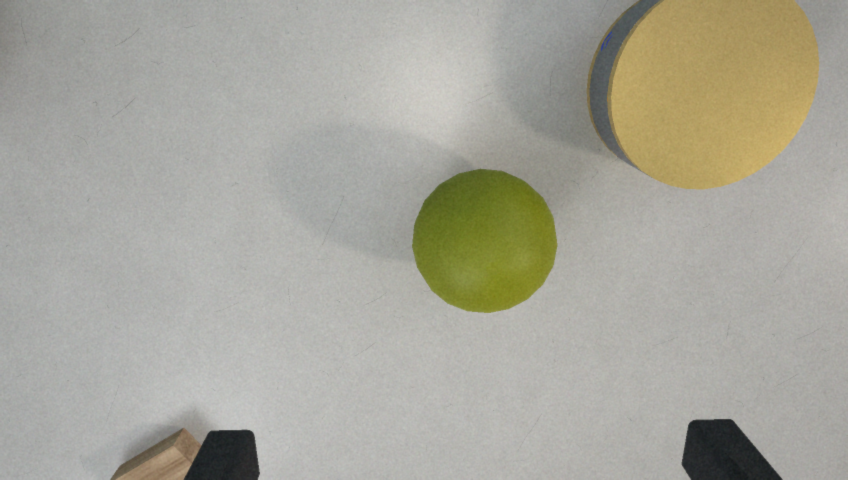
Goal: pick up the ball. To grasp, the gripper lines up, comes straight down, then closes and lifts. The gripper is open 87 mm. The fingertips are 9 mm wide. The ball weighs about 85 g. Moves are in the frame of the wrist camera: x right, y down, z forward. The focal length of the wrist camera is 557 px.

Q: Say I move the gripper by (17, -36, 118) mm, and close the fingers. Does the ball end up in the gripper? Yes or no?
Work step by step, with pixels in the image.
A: Open fingertips: (383, 257) and (592, 253)
Their height above the table: 54 mm
Way in: clear.
The fingers overlap it by 10 mm from their tips.
They meet a corner or a slope.
That's too steep for friction to hold.
Answer: No

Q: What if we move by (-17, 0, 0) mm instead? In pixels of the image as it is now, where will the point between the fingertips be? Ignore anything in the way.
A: (386, 447)

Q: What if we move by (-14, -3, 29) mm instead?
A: (407, 395)
